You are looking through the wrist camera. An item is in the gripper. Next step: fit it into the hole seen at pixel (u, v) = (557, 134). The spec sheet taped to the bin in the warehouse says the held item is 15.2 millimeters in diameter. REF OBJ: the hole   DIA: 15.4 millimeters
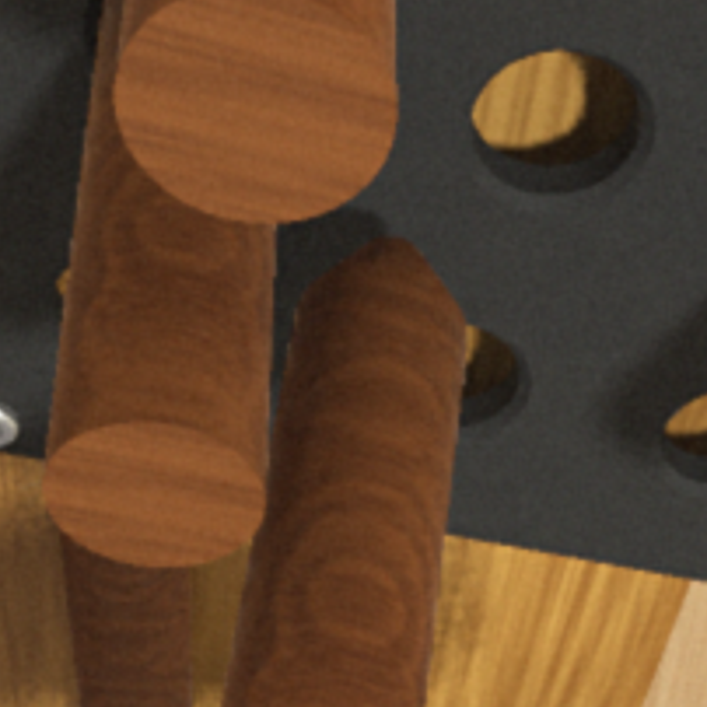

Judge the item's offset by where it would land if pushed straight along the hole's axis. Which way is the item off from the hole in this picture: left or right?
left
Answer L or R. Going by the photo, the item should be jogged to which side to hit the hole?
R
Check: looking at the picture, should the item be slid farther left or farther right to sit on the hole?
Farther right
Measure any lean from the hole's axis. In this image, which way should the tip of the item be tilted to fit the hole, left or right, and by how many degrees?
Left, 6 degrees
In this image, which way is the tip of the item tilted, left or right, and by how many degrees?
Right, 6 degrees
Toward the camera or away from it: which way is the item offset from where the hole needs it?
Away
